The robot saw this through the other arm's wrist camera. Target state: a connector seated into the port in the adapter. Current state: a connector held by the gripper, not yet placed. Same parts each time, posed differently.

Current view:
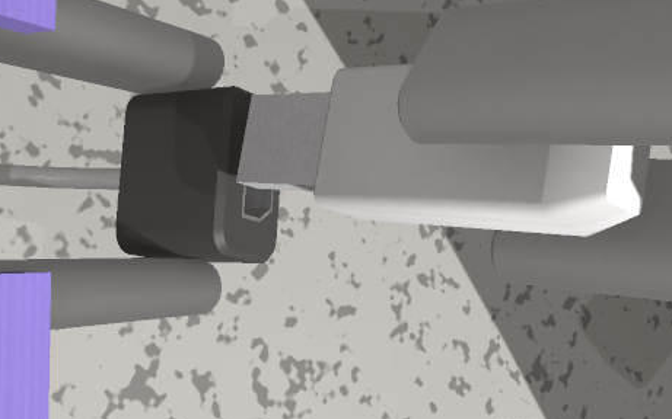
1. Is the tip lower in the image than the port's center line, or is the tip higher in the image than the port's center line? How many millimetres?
Higher, 5 mm
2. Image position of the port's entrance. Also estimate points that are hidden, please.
(259, 174)

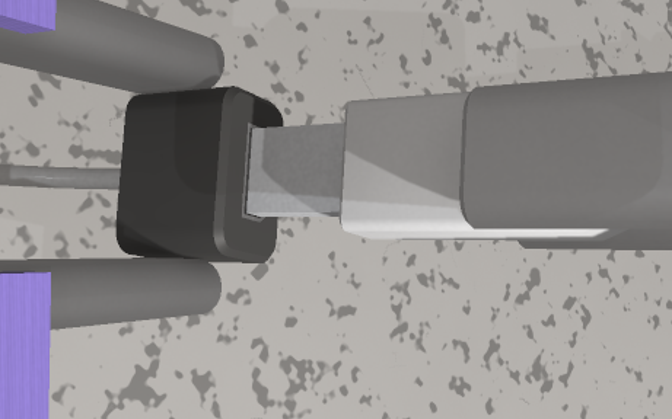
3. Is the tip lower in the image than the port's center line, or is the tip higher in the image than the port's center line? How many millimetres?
0 mm
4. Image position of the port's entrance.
(259, 174)

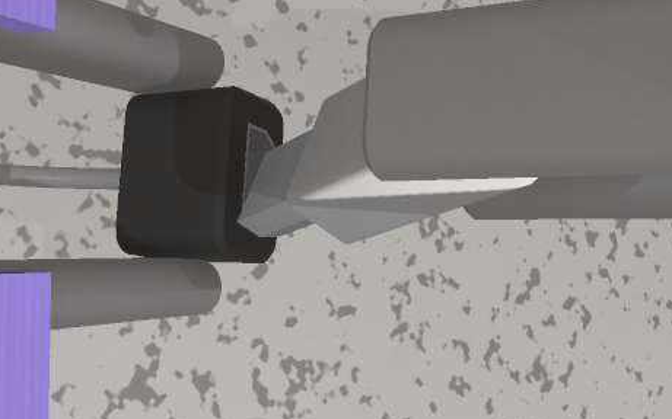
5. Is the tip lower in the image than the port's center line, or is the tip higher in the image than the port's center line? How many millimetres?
Lower, 4 mm
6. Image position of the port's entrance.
(259, 174)

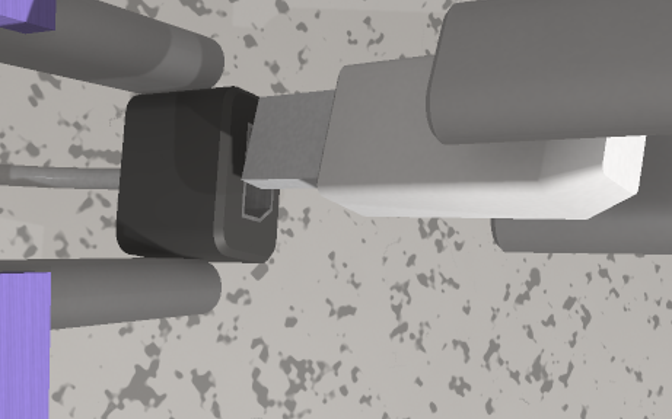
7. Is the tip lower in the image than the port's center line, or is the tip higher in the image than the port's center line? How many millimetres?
Higher, 4 mm
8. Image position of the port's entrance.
(259, 174)

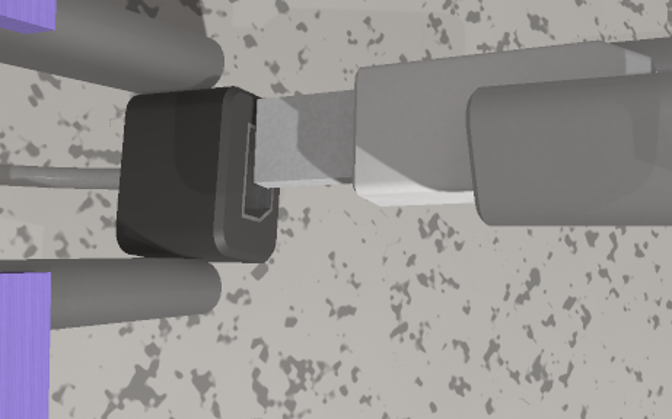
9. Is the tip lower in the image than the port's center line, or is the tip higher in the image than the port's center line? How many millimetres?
Higher, 4 mm
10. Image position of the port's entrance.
(259, 174)

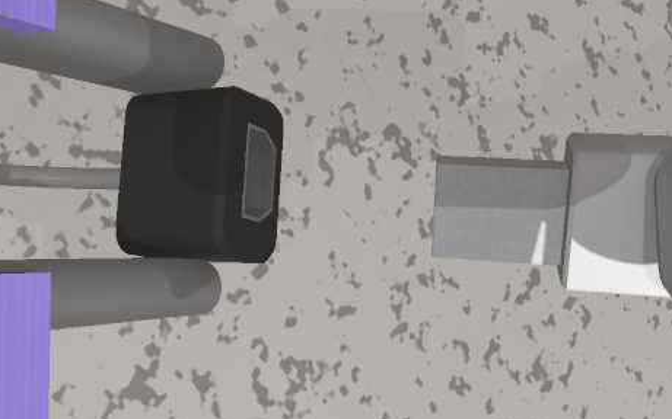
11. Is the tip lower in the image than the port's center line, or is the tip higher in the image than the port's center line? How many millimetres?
Lower, 5 mm
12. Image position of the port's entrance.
(259, 174)

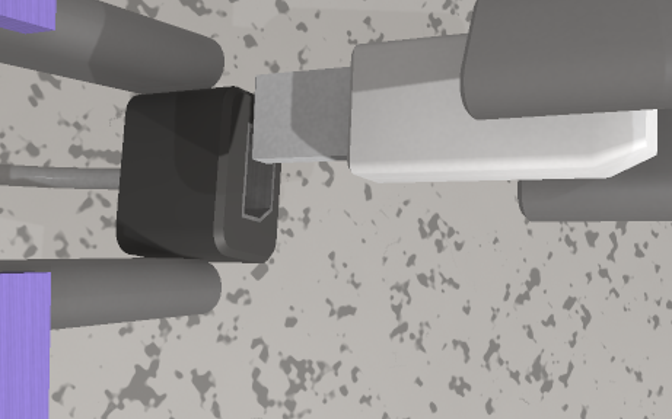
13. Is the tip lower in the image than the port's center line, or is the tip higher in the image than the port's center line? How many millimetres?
Higher, 8 mm
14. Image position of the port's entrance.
(259, 174)
